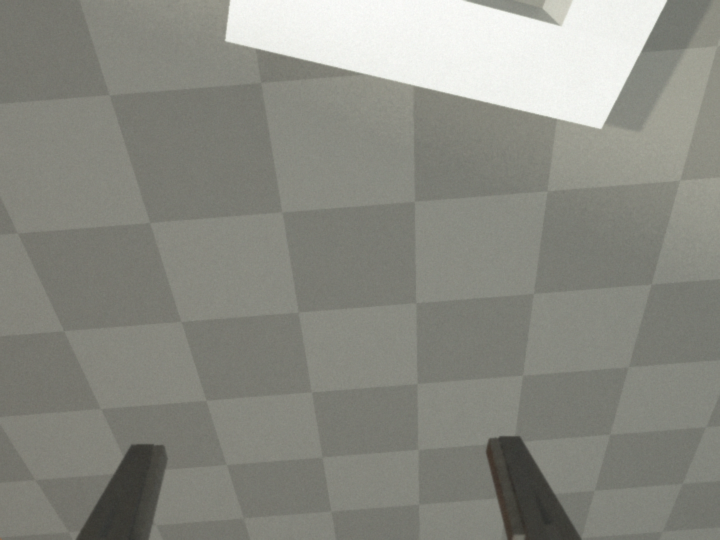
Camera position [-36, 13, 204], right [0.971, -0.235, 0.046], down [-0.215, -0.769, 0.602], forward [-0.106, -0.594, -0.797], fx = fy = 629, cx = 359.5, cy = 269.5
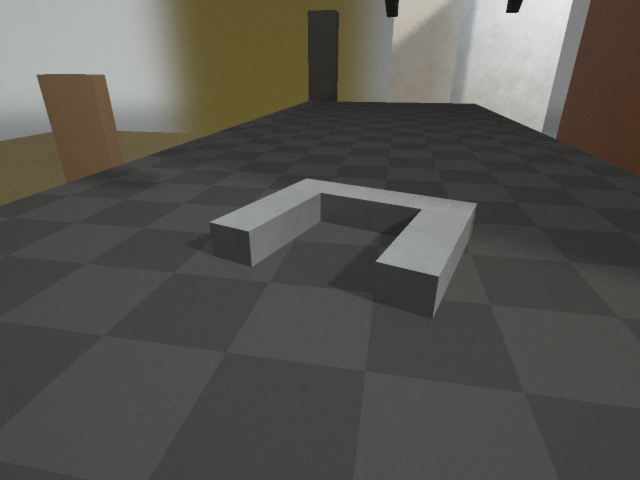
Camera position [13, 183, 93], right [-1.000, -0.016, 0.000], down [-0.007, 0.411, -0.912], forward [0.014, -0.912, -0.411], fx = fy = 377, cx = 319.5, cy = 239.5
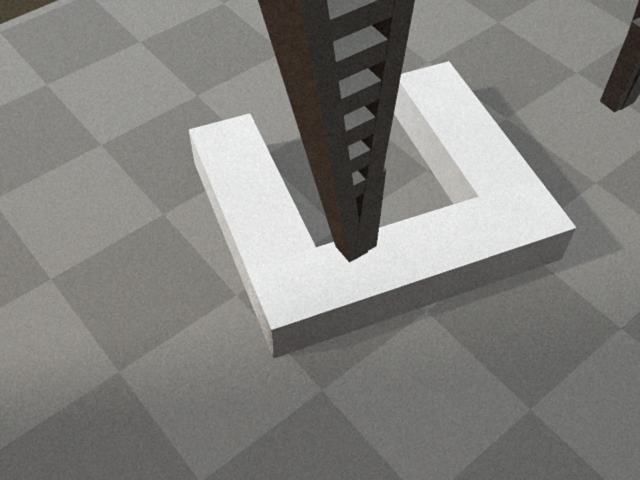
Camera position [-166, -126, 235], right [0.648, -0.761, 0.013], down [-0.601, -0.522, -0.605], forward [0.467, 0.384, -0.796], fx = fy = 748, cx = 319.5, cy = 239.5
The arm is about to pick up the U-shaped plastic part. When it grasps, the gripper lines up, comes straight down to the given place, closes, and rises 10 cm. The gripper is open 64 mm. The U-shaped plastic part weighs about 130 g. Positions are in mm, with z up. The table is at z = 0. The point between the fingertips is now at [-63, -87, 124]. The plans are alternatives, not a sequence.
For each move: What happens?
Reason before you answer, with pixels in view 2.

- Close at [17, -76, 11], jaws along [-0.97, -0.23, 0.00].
Open fingertips: [274, 199] and [361, 193]
Their height above the table: 11 mm
Way in: clear.
The fingers overlap it by 9 mm from their tips.
They meet a corner or a slope.
That's too steep for friction to hold.
Answer: It slips out as the fingers close.

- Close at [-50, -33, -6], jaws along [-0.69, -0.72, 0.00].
Open fingertips: [396, 260] and [449, 229]
Their height above the table: -6 mm
Way in: a finger hits the table at [448, 220].
Answer: A finger hits the table on the way in.

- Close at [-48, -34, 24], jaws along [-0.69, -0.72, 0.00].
Open fingertips: [396, 210] and [452, 186]
Their height above the table: 24 mm
Way in: clear.
Between the pads: nothing. They close 4 mm short of it.
Answer: The fingers miss it, and close on air.
